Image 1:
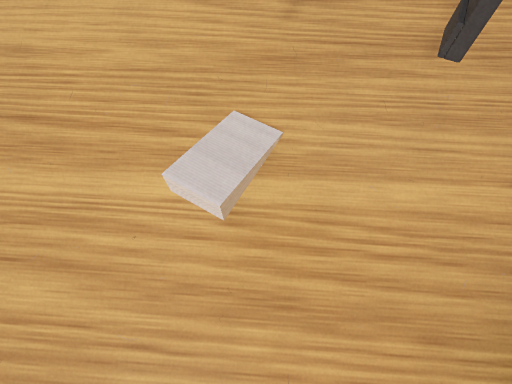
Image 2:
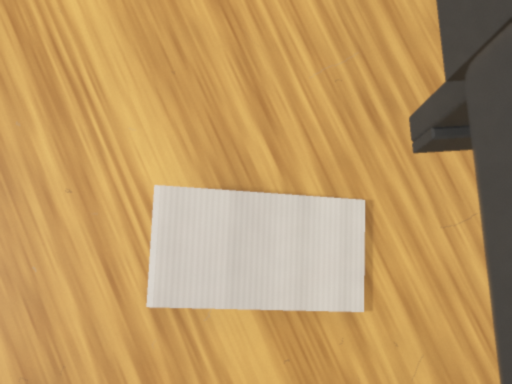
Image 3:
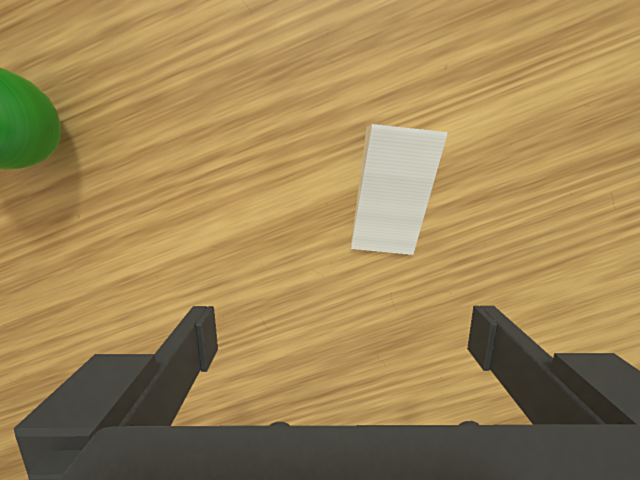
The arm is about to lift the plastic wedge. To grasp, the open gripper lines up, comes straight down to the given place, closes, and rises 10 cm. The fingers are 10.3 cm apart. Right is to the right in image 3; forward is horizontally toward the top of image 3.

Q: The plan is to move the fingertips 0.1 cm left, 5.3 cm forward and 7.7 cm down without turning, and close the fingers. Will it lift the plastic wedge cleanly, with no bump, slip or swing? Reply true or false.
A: false

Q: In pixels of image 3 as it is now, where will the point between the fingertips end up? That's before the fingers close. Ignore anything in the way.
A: [333, 179]

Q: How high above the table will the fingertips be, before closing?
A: 0.5 cm
